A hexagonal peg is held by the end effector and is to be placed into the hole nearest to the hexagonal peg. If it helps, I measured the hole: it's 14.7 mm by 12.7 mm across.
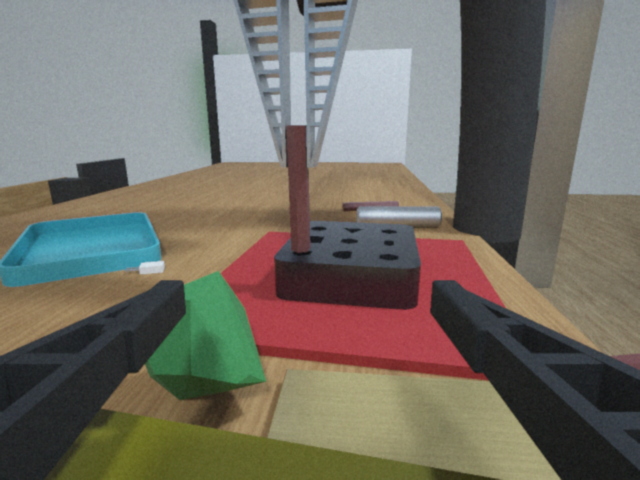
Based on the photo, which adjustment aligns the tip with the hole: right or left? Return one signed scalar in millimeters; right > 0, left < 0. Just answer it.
0.7

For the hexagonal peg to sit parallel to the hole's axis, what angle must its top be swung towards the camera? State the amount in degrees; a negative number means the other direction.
-2

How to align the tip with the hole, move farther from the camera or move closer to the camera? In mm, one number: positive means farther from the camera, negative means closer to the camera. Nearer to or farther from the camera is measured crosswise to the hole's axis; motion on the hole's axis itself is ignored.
1.1
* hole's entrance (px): [301, 252]
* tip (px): [300, 249]
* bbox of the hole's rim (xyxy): [292, 249, 311, 255]
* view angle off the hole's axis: 71 deg
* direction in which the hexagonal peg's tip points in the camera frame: [0.02, 0.95, 0.32]
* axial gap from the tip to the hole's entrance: 2.7 mm
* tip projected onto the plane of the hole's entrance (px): [300, 252]
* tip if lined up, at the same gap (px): [301, 248]
